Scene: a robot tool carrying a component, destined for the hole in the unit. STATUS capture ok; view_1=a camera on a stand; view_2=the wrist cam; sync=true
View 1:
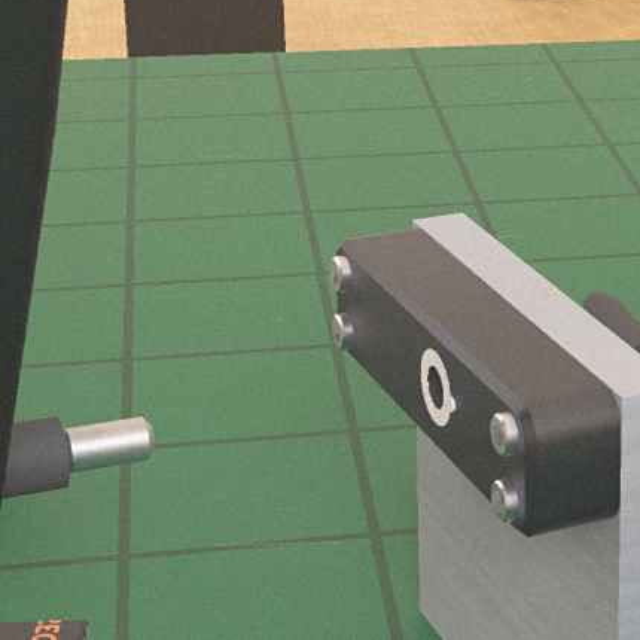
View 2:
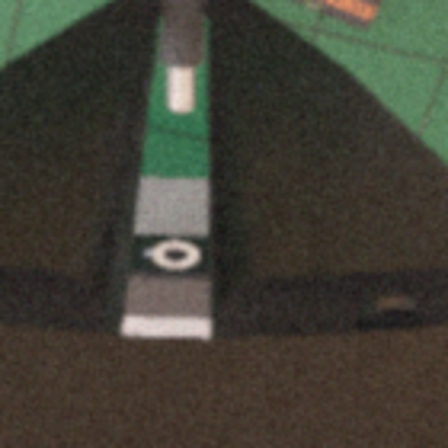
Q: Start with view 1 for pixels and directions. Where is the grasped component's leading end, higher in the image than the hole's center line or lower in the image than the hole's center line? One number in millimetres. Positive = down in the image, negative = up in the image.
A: 0

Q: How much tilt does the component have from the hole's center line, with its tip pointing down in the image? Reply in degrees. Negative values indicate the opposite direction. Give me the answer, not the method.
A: 1
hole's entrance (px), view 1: [435, 387]
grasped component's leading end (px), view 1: [150, 437]
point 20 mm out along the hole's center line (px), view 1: [290, 414]
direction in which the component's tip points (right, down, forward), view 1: [0.88, -0.12, 0.46]
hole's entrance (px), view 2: [175, 254]
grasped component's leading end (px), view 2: [181, 108]
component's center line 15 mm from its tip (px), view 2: [182, 42]
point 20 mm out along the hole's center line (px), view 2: [176, 181]
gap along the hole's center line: 38 mm
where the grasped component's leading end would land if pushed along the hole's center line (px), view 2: [179, 254]
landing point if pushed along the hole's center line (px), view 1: [433, 384]
